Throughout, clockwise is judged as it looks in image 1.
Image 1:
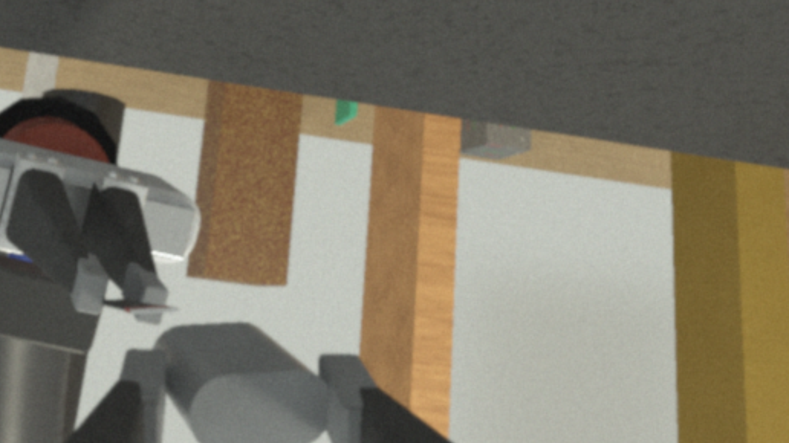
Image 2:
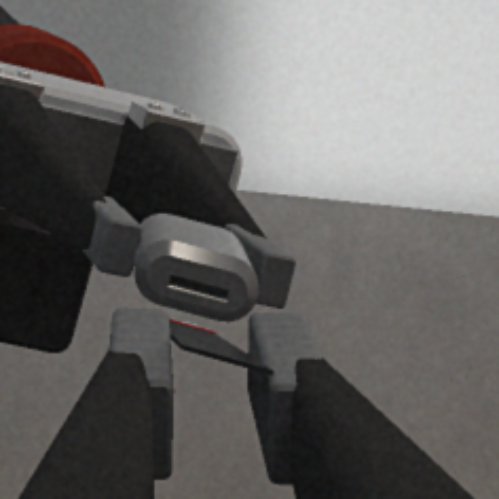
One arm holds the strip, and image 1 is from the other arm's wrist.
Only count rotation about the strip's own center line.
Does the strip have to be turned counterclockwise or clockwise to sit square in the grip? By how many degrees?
Clockwise, 13.6 deg
